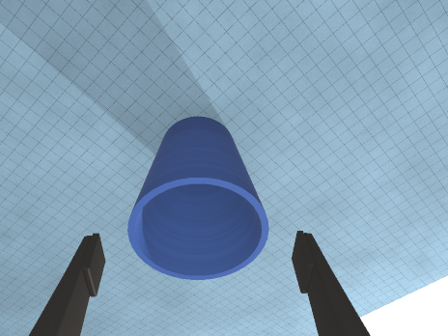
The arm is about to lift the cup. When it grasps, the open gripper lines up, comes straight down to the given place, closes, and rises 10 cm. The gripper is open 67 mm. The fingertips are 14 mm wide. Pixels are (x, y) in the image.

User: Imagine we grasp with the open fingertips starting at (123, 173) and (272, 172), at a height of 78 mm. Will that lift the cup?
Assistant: No.
